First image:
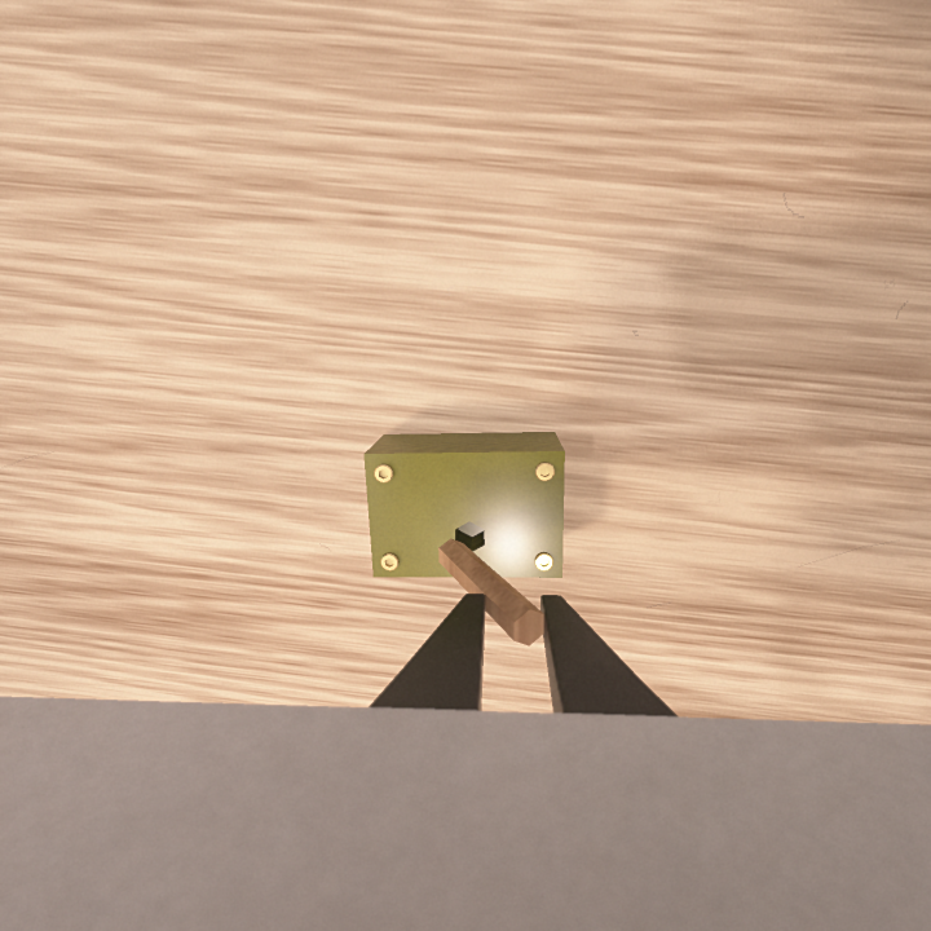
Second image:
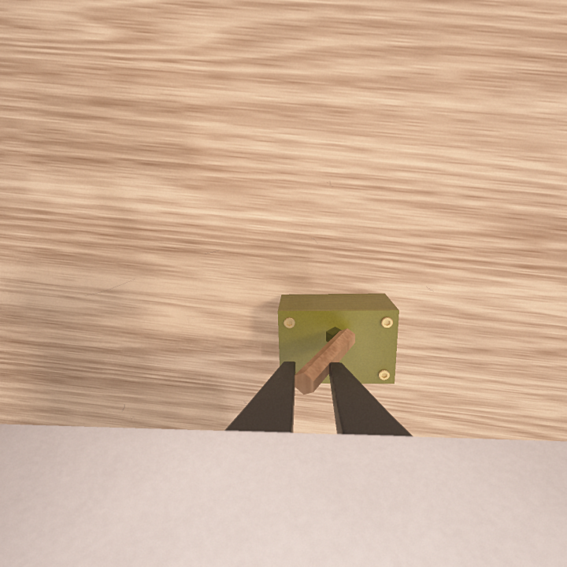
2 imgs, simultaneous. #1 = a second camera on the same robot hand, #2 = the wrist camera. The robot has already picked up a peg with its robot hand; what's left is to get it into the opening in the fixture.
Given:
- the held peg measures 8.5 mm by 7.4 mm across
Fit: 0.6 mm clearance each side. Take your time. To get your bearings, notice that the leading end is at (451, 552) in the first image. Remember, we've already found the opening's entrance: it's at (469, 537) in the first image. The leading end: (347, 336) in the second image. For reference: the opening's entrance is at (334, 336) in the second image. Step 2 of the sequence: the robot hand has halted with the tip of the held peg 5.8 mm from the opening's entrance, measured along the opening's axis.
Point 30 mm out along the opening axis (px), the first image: (463, 585)
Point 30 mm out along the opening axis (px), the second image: (341, 367)
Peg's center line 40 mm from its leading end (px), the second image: (308, 378)
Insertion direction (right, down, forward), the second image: [0.06, -0.25, 0.97]
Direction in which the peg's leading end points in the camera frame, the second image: [0.50, -0.24, 0.83]
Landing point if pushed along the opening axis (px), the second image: (345, 331)
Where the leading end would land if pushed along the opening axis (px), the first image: (452, 544)
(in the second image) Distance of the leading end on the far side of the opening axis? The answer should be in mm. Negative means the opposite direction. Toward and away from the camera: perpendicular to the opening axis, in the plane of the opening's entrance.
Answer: -0.8
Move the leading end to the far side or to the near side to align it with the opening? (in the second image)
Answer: Far side
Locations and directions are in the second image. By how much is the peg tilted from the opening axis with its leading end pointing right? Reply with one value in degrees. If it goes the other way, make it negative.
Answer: 26
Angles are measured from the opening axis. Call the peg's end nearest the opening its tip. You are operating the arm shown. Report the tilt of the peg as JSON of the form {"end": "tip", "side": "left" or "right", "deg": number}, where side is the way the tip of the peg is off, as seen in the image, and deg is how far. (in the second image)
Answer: {"end": "tip", "side": "right", "deg": 26}
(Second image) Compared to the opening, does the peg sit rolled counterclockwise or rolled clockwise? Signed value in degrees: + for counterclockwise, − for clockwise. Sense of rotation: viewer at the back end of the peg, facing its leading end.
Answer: -1
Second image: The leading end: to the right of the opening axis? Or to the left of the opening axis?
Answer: Right
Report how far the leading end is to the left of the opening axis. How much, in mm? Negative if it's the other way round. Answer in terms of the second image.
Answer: -5.4
